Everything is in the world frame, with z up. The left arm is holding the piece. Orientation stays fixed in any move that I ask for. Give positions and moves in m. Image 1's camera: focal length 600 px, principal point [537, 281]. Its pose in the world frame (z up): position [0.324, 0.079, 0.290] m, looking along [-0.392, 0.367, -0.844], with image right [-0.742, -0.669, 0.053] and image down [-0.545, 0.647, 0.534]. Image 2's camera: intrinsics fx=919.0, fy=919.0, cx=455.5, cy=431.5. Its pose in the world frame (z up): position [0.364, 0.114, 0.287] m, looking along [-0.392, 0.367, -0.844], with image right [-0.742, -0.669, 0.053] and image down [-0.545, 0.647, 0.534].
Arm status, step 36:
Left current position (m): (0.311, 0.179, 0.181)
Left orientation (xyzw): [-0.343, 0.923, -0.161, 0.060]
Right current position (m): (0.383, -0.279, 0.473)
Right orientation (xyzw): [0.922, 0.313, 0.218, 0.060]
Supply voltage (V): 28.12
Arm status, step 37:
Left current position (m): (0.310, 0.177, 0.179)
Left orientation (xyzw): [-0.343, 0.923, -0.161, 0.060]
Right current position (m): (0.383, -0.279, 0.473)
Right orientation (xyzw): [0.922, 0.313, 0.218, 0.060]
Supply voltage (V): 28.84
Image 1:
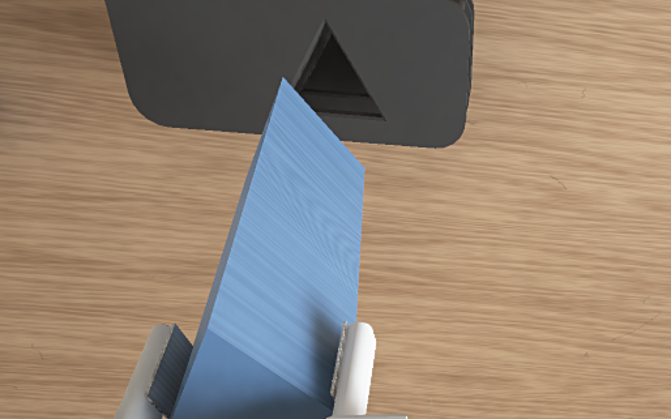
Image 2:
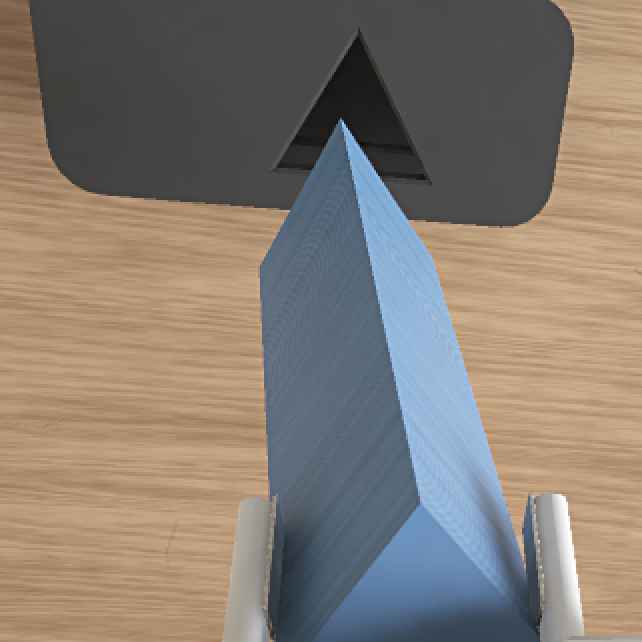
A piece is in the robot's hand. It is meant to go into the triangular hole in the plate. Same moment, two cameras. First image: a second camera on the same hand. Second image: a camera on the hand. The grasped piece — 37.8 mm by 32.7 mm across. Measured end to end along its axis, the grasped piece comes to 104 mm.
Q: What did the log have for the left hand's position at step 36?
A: (0.311, 0.179, 0.181)

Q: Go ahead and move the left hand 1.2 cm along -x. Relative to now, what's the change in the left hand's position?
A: (-0.012, 0.000, 0.000)

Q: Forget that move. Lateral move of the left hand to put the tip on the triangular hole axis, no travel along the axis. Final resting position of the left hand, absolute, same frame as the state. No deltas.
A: (0.314, 0.172, 0.179)

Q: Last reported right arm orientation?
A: [0.922, 0.313, 0.218, 0.060]
